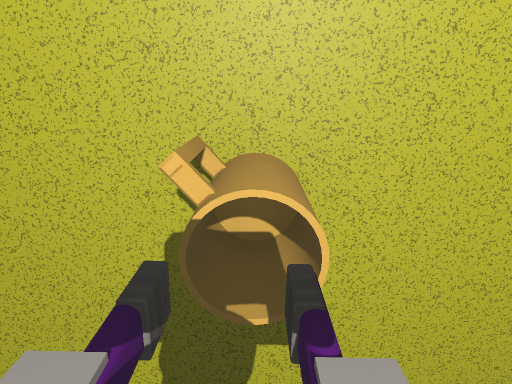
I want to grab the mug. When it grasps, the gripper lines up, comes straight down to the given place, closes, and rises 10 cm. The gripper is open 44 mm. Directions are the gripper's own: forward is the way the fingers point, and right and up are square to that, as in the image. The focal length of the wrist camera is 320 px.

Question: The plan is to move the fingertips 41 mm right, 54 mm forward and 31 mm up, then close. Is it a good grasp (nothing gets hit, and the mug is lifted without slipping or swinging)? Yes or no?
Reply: No
